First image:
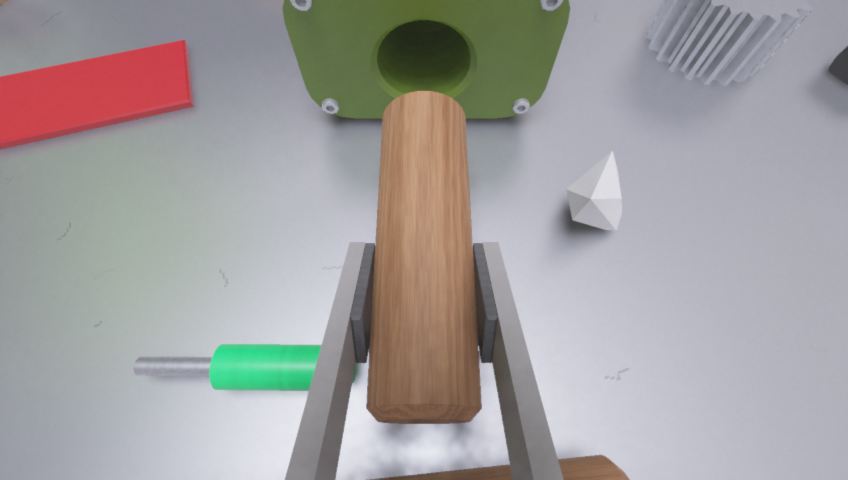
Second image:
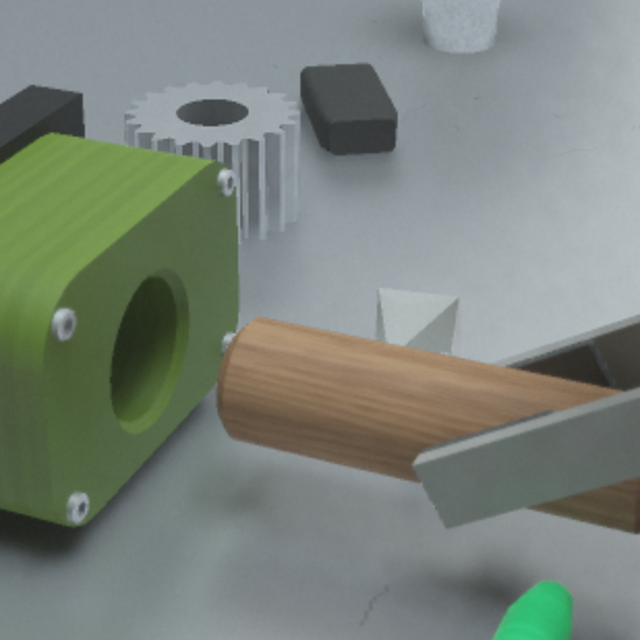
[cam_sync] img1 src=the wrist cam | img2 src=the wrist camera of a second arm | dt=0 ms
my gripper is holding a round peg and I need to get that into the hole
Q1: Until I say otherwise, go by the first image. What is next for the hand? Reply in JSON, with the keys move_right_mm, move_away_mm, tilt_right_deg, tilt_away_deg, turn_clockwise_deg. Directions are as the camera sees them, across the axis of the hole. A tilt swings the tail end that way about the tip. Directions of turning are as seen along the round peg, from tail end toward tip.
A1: {"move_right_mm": 0.0, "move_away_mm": -1.1, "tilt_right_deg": 0, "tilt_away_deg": 0, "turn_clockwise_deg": 0}
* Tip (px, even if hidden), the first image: (423, 115)
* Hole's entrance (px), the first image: (423, 66)
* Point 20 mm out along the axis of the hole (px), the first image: (423, 127)
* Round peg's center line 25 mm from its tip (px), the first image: (423, 205)
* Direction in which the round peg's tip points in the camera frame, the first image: [0.00, -0.90, 0.44]
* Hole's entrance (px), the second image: (151, 351)
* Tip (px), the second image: (238, 376)
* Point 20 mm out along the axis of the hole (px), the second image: (265, 376)
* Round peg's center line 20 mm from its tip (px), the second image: (356, 402)
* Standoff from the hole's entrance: 0.0153 m
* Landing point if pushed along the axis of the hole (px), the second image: (151, 357)
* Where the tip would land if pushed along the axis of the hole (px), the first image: (423, 70)

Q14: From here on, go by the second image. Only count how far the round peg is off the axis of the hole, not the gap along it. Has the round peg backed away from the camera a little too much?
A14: Yes
